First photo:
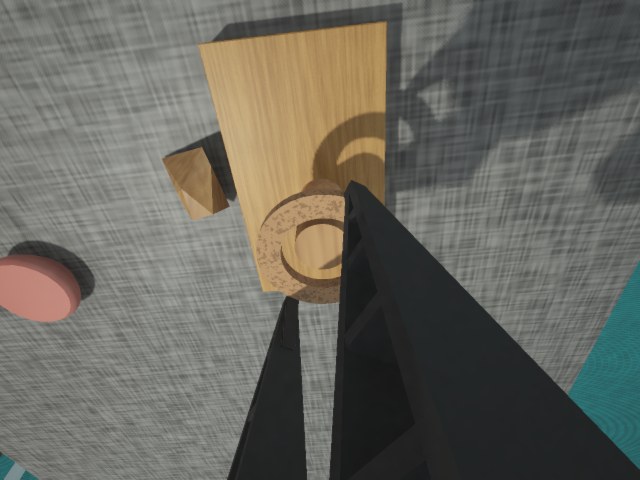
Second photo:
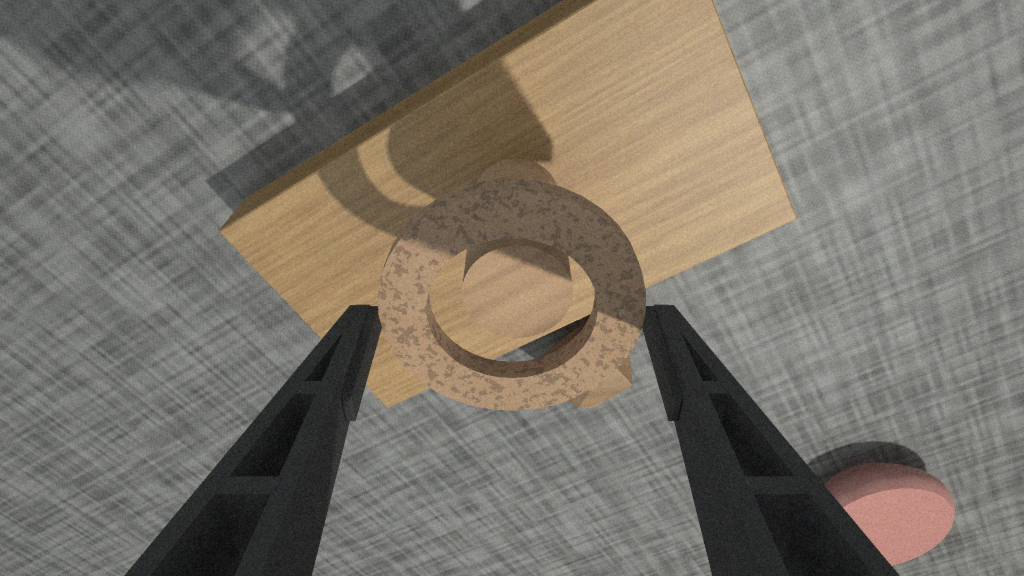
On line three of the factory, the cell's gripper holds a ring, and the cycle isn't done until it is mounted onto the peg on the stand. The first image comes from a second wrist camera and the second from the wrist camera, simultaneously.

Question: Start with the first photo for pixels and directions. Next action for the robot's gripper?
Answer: It's lined up and straight, so slide it straight on.
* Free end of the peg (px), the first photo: (322, 247)
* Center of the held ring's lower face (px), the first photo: (323, 247)
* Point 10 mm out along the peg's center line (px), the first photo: (322, 264)
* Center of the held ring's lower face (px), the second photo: (511, 297)
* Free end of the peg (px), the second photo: (517, 293)
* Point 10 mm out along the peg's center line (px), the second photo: (517, 326)
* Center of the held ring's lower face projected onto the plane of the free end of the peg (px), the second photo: (511, 294)
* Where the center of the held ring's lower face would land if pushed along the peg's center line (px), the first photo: (323, 245)

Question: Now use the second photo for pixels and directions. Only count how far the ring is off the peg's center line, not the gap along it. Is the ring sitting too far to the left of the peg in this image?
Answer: Yes
